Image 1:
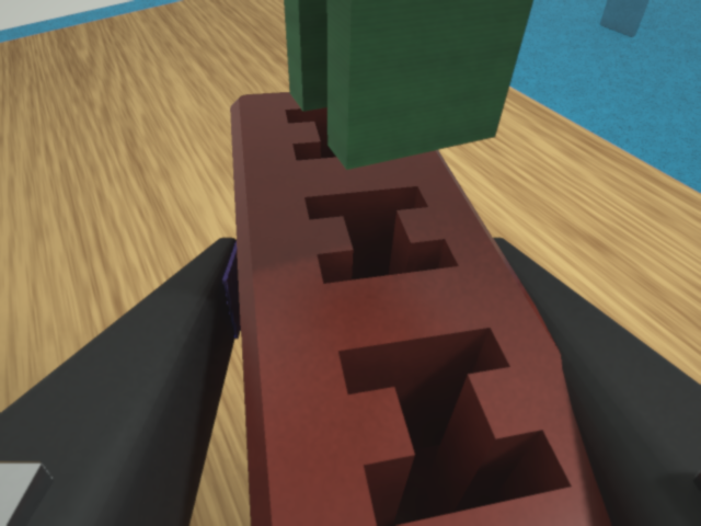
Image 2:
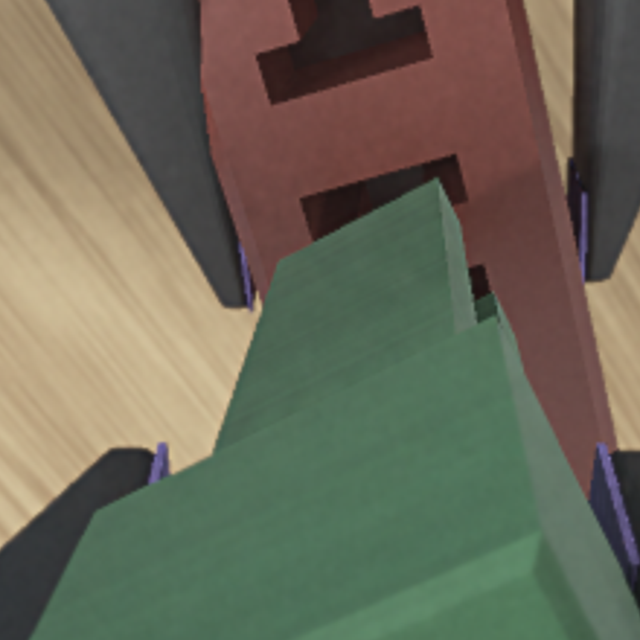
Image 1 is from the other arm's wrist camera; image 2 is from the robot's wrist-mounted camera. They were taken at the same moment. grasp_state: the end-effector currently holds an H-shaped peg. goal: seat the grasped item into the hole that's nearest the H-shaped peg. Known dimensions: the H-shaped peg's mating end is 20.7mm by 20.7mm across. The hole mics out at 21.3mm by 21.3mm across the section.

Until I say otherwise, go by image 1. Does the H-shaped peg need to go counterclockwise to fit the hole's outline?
No

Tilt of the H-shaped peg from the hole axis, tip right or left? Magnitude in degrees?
0.0°

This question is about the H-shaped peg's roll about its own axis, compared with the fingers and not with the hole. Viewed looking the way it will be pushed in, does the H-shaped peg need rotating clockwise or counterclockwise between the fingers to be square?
clockwise
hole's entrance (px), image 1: [376, 229]
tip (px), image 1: [386, 113]
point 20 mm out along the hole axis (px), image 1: [386, 118]
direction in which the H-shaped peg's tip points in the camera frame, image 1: [-0.03, 0.70, 0.71]
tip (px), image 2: [397, 298]
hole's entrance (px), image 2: [398, 254]
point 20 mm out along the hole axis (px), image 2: [398, 297]
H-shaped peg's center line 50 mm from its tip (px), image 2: [394, 473]
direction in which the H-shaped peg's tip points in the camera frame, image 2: [0.02, -0.45, 0.89]
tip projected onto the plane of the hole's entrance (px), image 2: [398, 253]
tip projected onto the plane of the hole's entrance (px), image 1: [376, 229]
